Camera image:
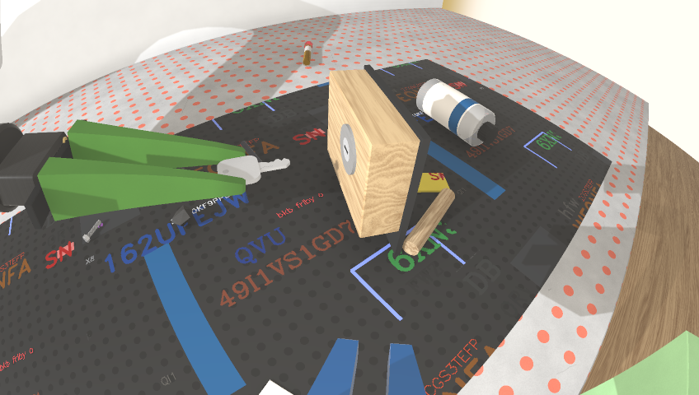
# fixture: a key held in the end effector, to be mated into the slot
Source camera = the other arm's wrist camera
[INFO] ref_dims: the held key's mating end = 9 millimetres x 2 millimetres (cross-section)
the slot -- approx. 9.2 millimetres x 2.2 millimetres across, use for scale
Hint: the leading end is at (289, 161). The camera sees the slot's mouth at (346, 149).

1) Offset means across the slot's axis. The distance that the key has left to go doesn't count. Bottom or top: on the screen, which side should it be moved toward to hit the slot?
top
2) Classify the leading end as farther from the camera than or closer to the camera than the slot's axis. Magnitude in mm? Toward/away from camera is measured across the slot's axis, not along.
Unclear from this view: somewhere between 10.0 mm farther and 21.0 mm farther. A closer look or another angle would help.
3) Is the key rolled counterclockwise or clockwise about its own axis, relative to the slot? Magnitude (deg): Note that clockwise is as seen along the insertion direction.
Unclear from this view: probably between 22.0° clockwise and 12.0° counterclockwise. A closer look or another angle would help.
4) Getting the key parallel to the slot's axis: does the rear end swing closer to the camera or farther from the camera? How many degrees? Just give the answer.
farther, 5.4°
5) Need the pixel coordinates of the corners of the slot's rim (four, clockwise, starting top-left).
(344, 144), (348, 152), (347, 155), (344, 146)
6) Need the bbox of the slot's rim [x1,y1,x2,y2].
[344, 144, 348, 155]
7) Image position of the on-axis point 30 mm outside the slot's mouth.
(297, 155)
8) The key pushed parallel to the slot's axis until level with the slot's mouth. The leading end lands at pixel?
(341, 155)
